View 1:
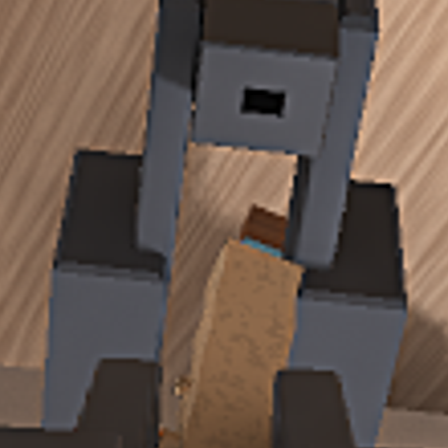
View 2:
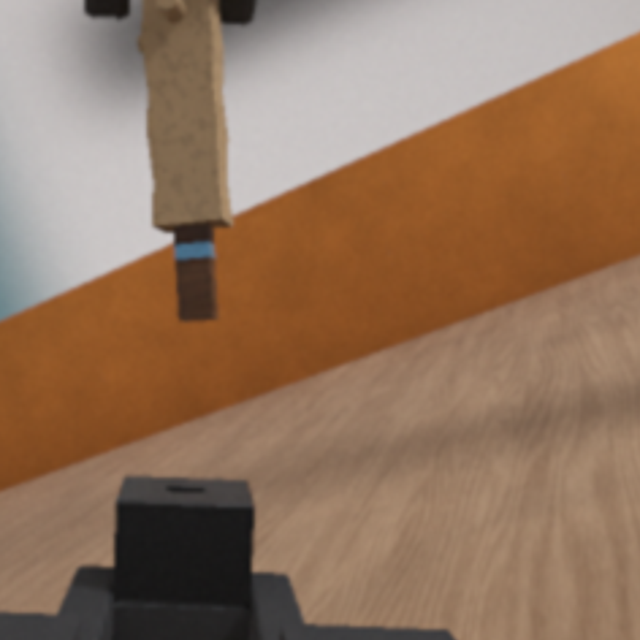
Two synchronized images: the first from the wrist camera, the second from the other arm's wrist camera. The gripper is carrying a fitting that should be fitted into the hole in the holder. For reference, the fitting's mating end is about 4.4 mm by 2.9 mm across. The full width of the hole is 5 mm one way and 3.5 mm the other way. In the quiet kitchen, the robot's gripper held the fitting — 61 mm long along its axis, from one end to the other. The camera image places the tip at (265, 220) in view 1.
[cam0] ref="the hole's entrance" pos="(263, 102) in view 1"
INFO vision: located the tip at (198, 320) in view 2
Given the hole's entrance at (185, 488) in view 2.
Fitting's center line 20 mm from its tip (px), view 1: (247, 318)
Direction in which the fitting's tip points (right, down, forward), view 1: [0.13, -0.49, 0.86]
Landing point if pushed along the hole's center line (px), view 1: (267, 112)
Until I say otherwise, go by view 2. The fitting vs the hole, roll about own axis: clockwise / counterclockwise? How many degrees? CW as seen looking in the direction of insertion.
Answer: Hard to tell from this view: probably between 24° clockwise and 9° counterclockwise. A closer look or another angle would help.
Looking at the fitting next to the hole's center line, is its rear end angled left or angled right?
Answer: Left
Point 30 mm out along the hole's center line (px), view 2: (194, 252)
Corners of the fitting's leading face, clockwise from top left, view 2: (178, 320), (213, 318), (218, 319), (184, 322)
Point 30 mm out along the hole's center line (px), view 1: (258, 256)
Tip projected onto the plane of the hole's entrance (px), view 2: (191, 491)
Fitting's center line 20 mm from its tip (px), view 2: (189, 157)
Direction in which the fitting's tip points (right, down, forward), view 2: [0.06, 1.00, 0.04]
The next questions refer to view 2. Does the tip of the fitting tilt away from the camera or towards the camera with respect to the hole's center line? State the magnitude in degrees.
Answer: 7° towards
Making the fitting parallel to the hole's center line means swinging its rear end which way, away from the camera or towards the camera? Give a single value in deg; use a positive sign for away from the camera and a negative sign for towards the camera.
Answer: -7
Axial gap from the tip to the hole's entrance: 21.7 mm
